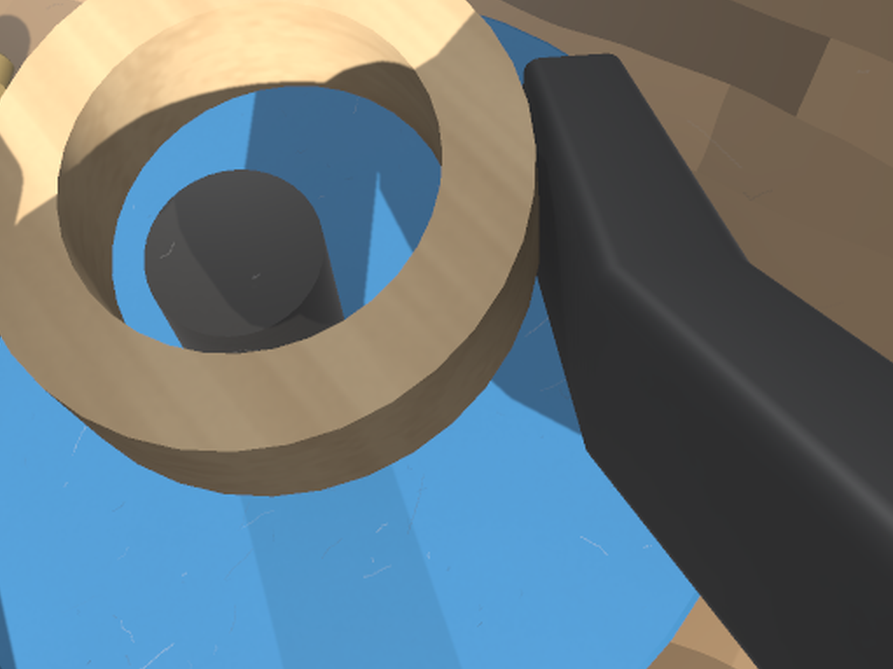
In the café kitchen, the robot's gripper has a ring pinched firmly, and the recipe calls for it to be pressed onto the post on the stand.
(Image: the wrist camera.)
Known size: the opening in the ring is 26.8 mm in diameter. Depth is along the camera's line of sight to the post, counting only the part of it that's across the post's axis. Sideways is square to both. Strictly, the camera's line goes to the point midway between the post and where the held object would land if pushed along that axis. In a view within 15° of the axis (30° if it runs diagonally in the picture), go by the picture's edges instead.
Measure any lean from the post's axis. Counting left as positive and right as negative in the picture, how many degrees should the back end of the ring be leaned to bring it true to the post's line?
-4°
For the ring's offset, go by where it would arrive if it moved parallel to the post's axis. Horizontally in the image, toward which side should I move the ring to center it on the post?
The left.
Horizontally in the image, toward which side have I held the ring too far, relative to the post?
The right.
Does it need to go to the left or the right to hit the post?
left
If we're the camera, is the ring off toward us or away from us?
toward us
